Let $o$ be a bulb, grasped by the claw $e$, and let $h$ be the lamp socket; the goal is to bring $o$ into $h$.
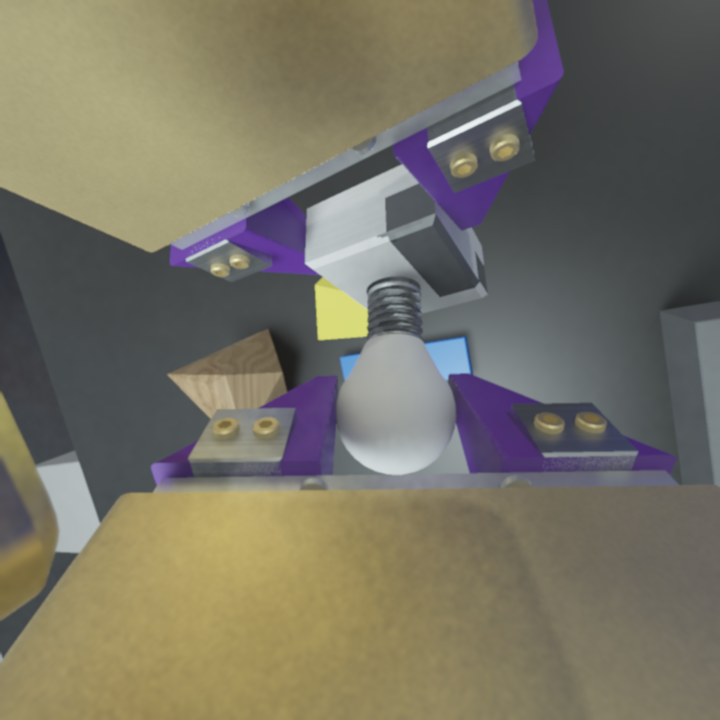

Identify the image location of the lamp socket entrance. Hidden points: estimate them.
[393, 290]
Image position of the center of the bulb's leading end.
[394, 294]
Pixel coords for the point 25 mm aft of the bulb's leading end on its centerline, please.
[394, 371]
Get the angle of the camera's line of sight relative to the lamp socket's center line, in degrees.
61
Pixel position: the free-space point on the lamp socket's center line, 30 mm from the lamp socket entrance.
[397, 377]
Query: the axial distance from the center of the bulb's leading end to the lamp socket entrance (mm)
6
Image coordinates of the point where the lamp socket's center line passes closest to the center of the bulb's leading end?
[394, 306]
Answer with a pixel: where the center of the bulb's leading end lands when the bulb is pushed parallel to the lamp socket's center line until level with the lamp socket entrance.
[393, 277]
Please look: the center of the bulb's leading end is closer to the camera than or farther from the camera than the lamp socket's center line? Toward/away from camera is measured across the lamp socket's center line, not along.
Closer
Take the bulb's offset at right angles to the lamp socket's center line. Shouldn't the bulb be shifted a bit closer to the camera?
No
